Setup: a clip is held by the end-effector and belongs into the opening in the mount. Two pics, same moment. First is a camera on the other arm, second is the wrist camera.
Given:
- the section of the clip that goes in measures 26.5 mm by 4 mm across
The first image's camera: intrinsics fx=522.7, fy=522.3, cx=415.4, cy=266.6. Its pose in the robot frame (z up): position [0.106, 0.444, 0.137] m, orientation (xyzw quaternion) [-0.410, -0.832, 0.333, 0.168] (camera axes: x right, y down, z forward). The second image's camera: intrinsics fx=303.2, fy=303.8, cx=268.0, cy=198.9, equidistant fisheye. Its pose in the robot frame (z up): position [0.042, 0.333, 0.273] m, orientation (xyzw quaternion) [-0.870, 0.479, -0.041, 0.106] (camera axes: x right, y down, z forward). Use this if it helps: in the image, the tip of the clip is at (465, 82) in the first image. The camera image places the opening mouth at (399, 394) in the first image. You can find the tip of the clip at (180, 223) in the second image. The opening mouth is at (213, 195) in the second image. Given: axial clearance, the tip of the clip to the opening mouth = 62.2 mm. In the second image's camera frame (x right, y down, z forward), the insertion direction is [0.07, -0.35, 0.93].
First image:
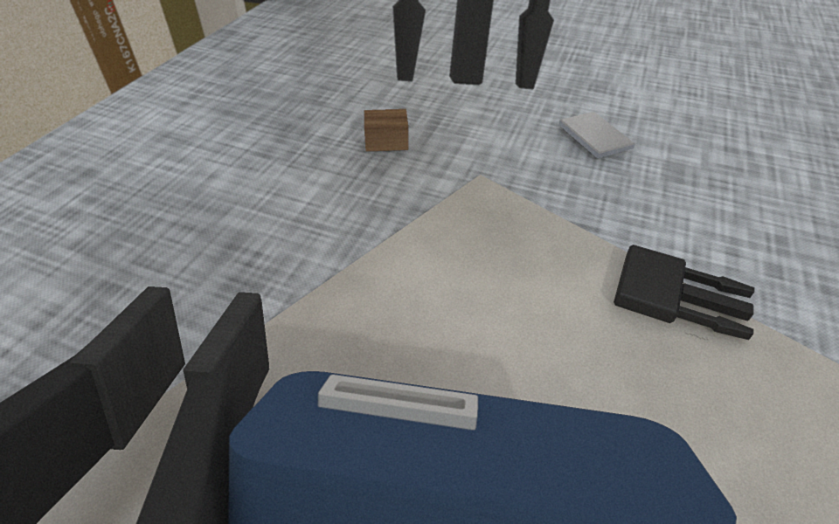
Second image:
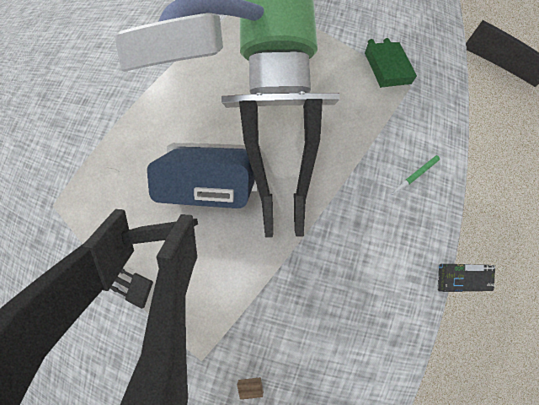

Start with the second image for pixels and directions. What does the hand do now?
Swing the clip's rear end 18° down in the image, pivoting on its tip. Twist it 13° clockwise, as seen from its rear end. Move the clip 6.5 mm right and 3.4 mm down in the image. Then push it straight in.
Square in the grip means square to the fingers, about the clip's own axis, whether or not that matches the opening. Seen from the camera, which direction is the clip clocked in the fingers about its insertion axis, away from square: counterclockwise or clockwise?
counterclockwise
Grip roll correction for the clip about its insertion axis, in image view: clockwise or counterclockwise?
clockwise
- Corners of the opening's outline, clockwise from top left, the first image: (339, 380), (465, 399), (464, 409), (333, 390)
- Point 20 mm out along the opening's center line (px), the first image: (408, 303)
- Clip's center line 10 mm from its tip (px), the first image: (472, 19)
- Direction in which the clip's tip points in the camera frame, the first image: [-0.07, 0.85, 0.51]
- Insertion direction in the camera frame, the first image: [-0.09, 0.97, 0.22]
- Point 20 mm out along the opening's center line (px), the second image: (207, 204)
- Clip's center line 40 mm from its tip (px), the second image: (152, 233)
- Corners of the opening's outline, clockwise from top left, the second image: (197, 191), (229, 193), (229, 199), (197, 196)
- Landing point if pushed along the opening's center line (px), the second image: (205, 191)
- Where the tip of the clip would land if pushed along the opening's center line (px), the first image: (430, 406)
